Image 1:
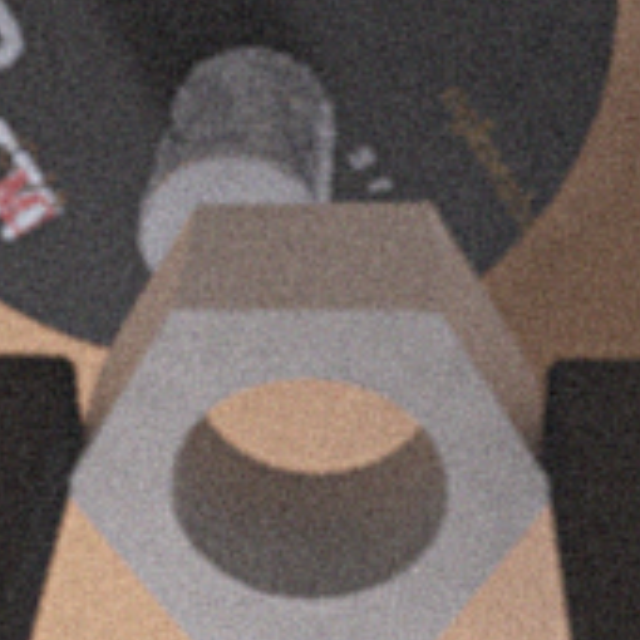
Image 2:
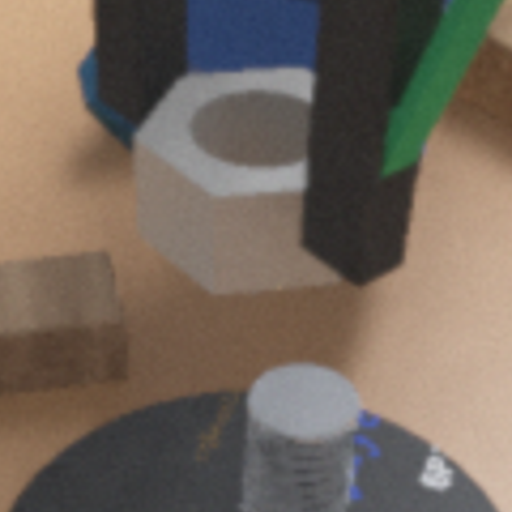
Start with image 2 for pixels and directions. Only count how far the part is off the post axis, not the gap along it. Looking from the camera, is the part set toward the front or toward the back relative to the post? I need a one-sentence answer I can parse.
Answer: It is set toward the back.
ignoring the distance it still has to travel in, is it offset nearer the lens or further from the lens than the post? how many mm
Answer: further from the lens, 3.5 mm
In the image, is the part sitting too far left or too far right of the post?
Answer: Left
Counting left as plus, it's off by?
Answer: 7.8 mm
